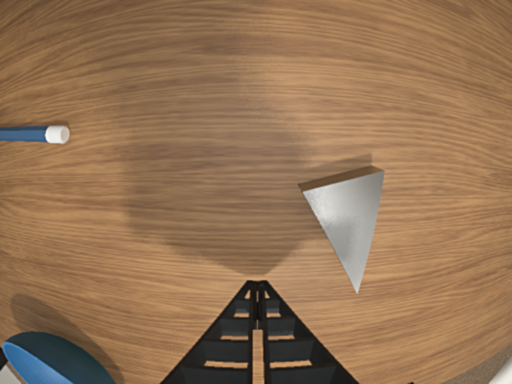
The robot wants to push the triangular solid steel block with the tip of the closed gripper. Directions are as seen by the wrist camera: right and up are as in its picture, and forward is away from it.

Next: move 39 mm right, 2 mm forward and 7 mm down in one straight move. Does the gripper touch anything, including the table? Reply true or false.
false

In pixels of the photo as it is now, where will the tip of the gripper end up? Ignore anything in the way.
(319, 290)
